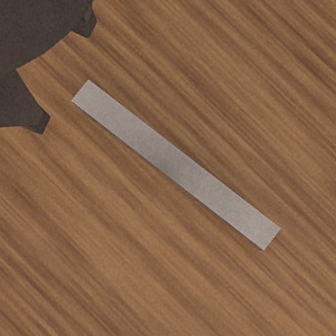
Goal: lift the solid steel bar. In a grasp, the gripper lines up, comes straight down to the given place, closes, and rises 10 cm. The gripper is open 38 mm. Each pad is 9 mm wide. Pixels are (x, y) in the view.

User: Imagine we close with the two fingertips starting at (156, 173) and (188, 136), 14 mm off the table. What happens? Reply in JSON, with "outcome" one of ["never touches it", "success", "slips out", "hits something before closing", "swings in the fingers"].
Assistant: {"outcome": "success"}
